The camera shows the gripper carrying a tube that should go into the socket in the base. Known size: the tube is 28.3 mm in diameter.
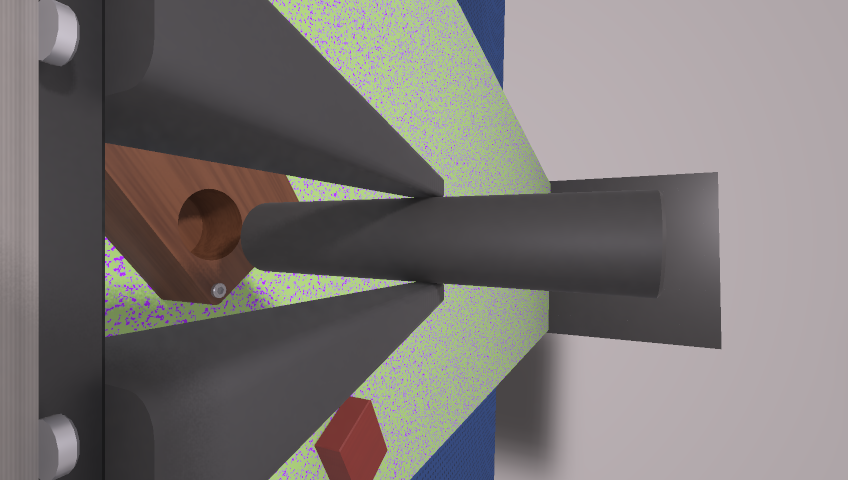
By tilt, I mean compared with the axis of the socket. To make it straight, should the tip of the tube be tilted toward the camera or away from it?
The tip should be tilted 2° toward the camera.
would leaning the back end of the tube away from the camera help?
yes
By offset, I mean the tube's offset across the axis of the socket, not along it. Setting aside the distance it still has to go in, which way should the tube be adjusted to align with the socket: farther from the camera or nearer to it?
Nearer
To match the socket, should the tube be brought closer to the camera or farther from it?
Closer
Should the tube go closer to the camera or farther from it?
Closer
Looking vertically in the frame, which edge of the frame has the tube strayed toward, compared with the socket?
The bottom edge
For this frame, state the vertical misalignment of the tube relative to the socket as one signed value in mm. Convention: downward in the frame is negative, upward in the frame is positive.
-5.5 mm
